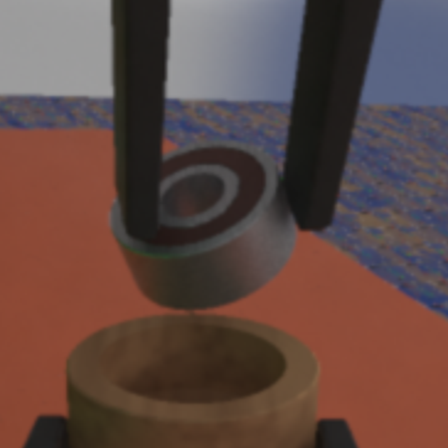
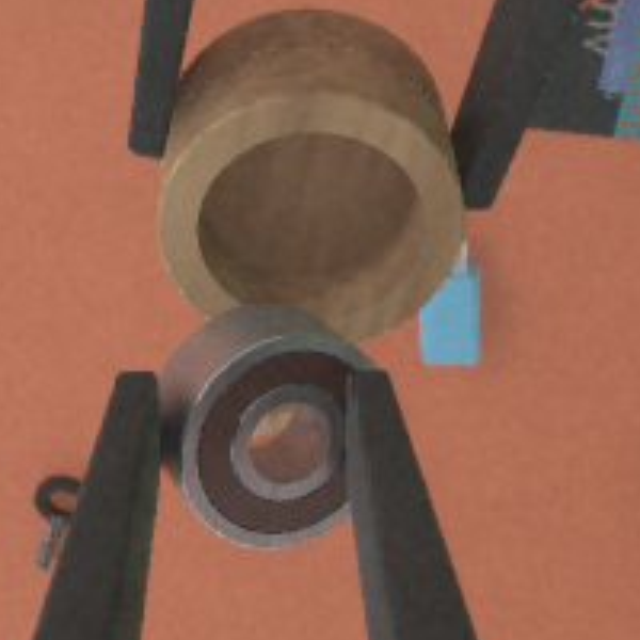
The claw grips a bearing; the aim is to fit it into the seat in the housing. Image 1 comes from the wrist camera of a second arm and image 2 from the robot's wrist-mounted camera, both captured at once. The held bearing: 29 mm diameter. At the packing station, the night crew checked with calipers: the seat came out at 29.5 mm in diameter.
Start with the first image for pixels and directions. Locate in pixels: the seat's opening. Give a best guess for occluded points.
(193, 360)
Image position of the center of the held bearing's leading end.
(213, 249)
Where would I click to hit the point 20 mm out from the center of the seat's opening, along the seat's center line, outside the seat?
(194, 239)
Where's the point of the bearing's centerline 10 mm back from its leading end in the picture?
(196, 204)
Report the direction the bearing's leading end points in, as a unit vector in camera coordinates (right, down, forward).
[0.28, 0.65, 0.70]
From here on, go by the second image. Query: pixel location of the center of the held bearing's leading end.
(255, 407)
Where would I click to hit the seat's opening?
(311, 231)
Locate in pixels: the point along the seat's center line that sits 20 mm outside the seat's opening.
(317, 326)
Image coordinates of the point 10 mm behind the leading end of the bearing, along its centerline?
(284, 437)
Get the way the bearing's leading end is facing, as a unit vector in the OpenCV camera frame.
[-0.36, -0.31, 0.88]
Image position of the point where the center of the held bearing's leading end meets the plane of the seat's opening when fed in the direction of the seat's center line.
(254, 355)
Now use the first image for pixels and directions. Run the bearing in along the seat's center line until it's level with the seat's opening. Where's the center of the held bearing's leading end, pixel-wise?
(212, 309)
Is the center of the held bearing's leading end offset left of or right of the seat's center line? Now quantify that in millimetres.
right, 3.0 mm
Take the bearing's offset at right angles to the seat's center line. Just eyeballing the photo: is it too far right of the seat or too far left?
It's too far right.
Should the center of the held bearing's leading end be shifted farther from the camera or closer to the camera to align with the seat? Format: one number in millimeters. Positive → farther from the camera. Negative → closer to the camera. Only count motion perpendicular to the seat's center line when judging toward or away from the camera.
-21.5
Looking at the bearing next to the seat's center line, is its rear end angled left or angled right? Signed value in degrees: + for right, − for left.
-17
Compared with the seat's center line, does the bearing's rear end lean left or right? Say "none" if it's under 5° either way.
left
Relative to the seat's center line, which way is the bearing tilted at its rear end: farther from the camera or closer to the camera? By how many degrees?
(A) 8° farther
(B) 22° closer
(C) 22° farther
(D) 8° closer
B
